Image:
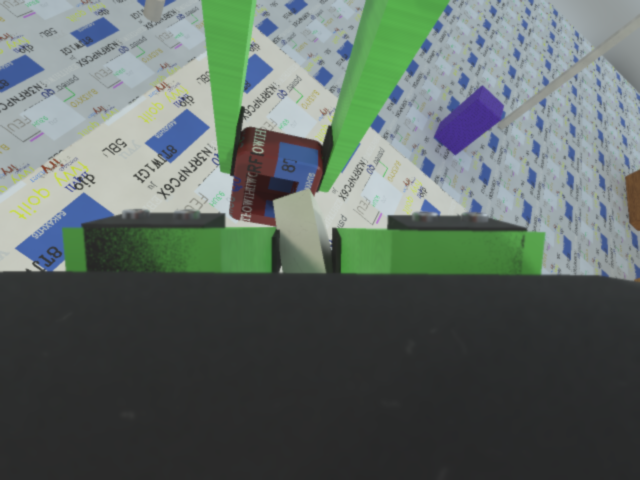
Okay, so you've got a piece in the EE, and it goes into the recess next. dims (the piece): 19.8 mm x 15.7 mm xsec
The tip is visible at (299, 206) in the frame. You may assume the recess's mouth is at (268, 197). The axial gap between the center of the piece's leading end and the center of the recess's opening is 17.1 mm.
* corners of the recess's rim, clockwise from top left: (247, 171), (299, 181), (287, 220), (240, 212)
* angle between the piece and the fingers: 47 degrees
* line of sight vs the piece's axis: 51 degrees
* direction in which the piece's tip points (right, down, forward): [-0.16, -0.82, 0.56]
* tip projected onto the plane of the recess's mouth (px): (300, 178)
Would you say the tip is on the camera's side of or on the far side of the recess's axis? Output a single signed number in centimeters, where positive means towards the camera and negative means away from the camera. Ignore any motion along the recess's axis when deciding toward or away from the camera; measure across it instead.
+1.43
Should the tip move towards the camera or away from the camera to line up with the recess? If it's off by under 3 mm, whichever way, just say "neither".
away
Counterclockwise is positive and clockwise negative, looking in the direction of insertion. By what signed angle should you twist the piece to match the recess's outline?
-33°
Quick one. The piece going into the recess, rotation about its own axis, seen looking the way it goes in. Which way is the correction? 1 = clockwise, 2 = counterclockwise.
1
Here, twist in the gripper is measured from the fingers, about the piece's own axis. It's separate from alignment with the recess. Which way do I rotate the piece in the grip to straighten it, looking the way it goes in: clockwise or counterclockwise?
clockwise
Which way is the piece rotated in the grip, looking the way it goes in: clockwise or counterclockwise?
counterclockwise
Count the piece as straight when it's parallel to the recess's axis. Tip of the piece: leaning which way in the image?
Left
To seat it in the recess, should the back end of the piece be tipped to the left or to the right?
left
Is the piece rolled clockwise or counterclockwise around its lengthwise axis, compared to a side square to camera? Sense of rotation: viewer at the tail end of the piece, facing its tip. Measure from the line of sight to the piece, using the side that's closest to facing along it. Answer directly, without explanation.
counterclockwise
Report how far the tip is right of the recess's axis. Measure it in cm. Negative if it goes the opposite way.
+1.38
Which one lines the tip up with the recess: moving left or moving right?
left
